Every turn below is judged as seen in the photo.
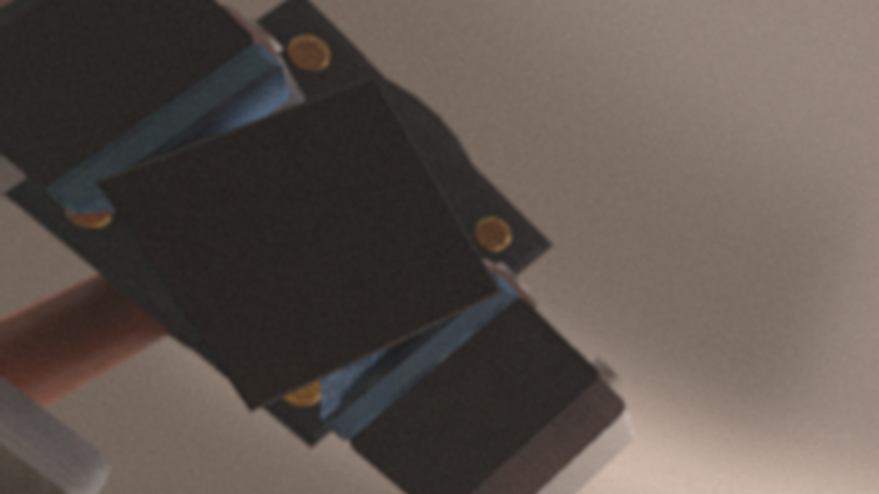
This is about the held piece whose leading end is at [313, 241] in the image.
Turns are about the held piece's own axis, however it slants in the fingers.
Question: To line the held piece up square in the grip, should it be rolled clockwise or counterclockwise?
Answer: counterclockwise
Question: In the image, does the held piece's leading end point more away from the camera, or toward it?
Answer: toward
